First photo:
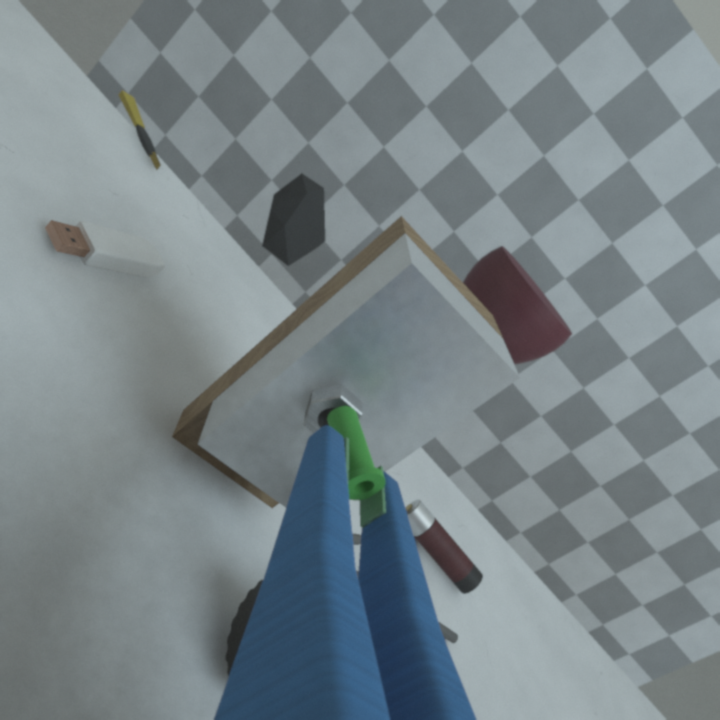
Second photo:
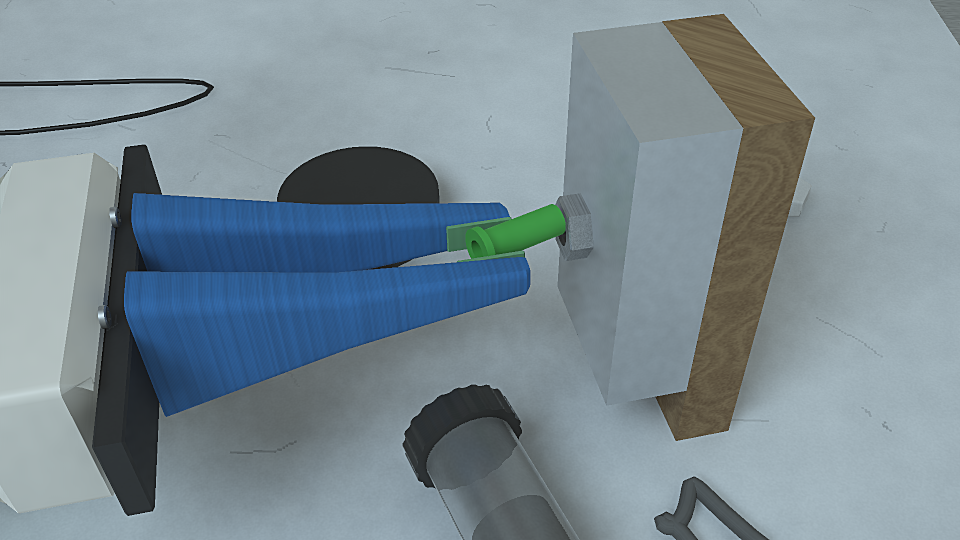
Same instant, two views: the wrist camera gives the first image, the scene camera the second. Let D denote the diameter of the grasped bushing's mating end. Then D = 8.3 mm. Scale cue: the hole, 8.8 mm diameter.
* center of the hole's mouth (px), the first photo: (332, 420)
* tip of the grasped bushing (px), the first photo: (341, 416)
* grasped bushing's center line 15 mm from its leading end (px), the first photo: (355, 459)
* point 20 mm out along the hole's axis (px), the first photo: (330, 468)
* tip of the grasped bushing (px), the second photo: (556, 219)
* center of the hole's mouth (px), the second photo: (561, 229)
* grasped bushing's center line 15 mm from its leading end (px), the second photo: (507, 238)
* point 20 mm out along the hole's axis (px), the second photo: (486, 241)
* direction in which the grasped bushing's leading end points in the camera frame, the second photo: [0.85, -0.34, 0.40]
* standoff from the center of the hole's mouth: 1.5 mm
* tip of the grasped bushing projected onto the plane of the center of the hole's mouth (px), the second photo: (561, 218)
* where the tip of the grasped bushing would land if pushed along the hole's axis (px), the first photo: (342, 413)

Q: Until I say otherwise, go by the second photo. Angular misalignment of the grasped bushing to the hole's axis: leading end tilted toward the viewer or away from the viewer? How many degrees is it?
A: 16° away

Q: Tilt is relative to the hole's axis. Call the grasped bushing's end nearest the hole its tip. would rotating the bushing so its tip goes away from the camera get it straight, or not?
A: no

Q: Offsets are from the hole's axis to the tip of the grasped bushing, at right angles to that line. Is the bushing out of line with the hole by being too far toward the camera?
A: Yes

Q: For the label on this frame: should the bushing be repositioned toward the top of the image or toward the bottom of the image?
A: Bottom

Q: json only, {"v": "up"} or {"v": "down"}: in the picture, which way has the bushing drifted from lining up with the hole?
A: {"v": "up"}

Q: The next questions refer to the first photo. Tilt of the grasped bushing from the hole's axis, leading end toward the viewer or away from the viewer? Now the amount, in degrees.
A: 12° toward

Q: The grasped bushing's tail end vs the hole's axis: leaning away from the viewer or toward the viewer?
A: away
